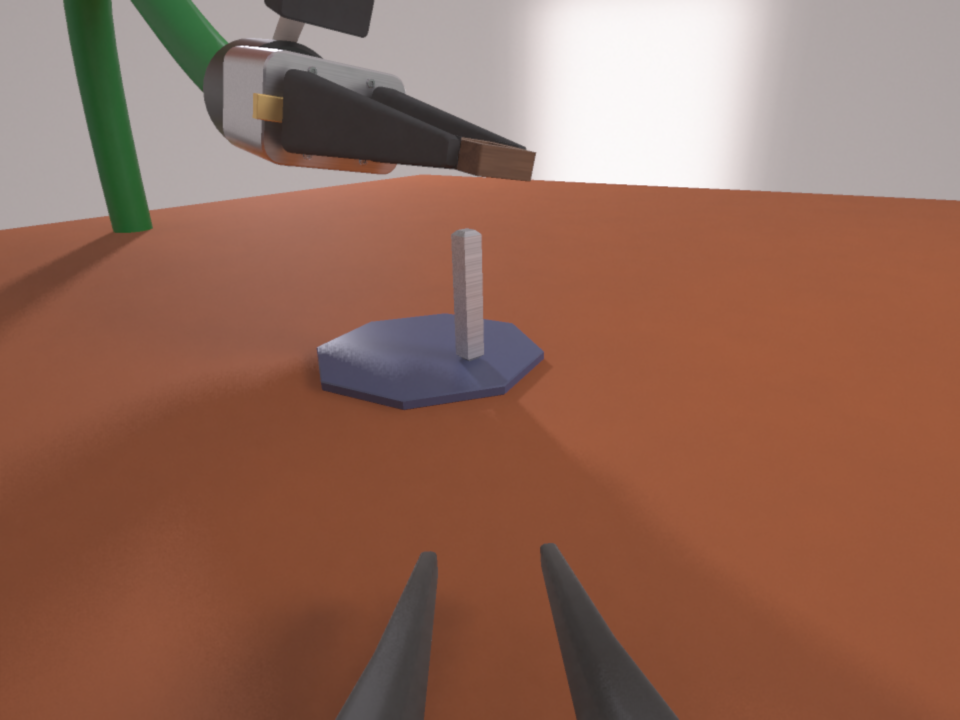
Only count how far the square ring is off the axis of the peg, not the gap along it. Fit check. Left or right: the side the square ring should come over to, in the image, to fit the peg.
Left

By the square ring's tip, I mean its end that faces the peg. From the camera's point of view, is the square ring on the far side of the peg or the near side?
The near side

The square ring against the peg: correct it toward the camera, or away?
away

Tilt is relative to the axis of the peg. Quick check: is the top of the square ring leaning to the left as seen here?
No.

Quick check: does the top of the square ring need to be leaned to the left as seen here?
Yes.
